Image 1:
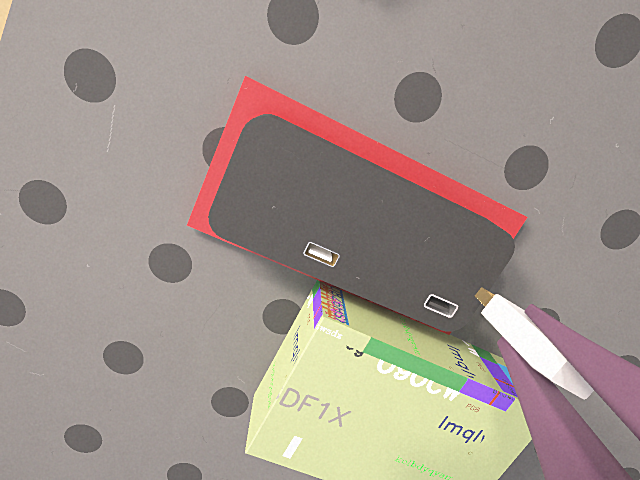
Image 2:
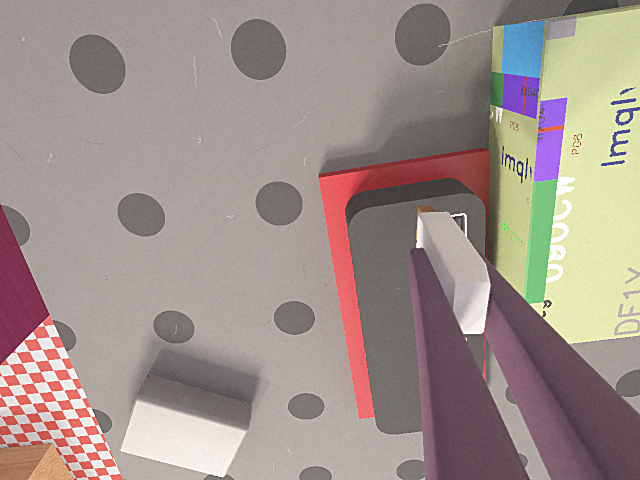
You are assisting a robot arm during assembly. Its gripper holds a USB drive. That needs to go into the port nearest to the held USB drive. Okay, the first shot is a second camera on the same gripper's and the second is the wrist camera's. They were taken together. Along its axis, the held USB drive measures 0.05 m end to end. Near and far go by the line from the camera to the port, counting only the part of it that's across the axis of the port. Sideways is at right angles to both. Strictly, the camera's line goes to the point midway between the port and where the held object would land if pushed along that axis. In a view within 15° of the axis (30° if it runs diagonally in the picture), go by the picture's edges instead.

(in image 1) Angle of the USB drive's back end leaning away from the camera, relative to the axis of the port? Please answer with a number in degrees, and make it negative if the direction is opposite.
0
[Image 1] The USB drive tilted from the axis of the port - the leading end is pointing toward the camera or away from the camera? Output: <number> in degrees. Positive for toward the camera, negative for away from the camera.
0
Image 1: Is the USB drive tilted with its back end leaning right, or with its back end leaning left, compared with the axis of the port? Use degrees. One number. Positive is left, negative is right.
-3
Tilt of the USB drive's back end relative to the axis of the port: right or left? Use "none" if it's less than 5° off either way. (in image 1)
none
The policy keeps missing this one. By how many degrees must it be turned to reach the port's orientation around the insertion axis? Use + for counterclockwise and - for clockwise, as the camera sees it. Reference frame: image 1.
6°
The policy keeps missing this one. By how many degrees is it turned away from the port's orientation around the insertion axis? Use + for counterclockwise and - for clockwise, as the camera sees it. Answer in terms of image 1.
-6°
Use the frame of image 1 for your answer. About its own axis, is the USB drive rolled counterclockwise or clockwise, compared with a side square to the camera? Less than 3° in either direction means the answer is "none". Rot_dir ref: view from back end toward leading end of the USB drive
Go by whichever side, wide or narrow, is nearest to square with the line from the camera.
counterclockwise
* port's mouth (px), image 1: (441, 306)
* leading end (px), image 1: (489, 298)
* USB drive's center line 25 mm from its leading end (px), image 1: (525, 332)
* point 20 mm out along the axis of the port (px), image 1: (458, 332)
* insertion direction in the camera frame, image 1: [-0.04, -0.34, 0.94]
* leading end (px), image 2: (423, 222)
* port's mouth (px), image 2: (457, 232)
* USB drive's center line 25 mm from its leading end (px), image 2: (442, 256)
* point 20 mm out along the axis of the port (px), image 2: (477, 258)
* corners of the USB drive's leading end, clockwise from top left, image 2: (417, 205), (431, 205), (429, 238), (416, 239)
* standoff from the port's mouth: 9.3 mm
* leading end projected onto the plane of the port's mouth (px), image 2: (417, 212)
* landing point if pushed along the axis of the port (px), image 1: (479, 287)
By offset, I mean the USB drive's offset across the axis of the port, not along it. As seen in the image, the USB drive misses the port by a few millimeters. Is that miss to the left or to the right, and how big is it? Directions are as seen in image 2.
To the left, 15.3 mm
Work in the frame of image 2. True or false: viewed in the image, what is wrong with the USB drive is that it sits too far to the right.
False
